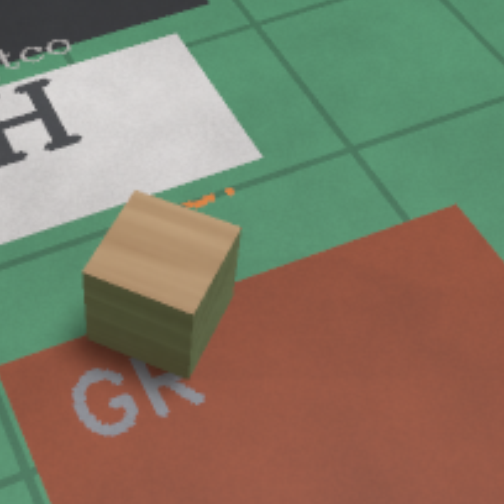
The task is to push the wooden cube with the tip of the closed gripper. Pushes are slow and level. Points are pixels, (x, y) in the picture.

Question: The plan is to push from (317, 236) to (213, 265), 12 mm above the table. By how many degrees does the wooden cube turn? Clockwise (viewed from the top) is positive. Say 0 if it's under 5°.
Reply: 0
